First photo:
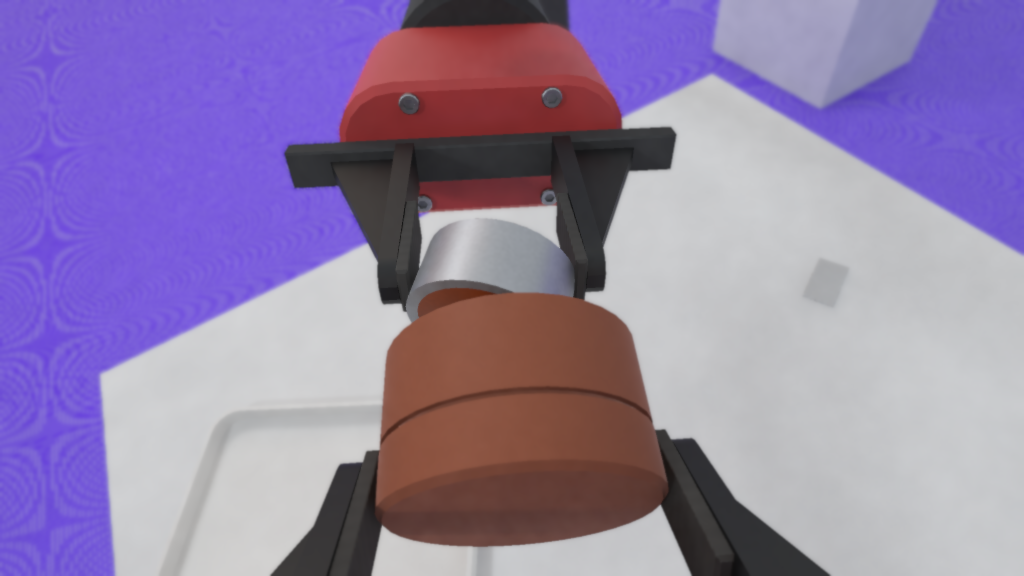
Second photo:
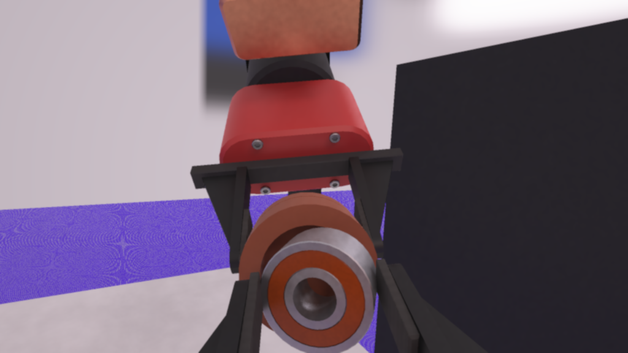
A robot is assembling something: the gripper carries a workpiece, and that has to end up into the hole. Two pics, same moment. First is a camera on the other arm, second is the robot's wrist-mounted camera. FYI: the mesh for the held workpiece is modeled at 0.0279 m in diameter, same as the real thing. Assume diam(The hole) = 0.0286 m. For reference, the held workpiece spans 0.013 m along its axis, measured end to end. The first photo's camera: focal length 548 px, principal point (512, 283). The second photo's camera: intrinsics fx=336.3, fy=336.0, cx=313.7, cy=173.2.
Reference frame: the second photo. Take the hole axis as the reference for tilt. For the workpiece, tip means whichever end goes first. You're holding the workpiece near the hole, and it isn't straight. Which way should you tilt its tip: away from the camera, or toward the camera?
toward
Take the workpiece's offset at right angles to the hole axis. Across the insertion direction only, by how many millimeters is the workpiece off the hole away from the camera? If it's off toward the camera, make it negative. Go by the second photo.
-1 mm
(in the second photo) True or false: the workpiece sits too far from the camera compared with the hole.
False
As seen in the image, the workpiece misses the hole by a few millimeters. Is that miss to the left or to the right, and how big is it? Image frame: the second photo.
To the right, 4 mm
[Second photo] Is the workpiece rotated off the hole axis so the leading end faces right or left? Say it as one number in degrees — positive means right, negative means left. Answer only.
17
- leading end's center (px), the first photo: (483, 328)
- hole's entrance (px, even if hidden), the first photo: (511, 363)
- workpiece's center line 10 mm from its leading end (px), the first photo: (497, 281)
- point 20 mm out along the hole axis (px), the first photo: (503, 269)
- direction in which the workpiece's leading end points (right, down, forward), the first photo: [-0.22, 0.80, -0.56]
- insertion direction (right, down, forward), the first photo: [0.07, 0.80, -0.59]
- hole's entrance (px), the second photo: (309, 273)
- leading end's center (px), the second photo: (325, 277)
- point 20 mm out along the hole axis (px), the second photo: (313, 306)
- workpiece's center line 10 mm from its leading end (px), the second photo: (317, 293)
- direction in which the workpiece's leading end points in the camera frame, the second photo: [0.23, -0.09, 0.97]
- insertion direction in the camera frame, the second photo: [-0.06, -0.09, 0.99]
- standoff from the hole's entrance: 7 mm
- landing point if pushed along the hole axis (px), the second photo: (323, 268)
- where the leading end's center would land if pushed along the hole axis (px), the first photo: (485, 362)
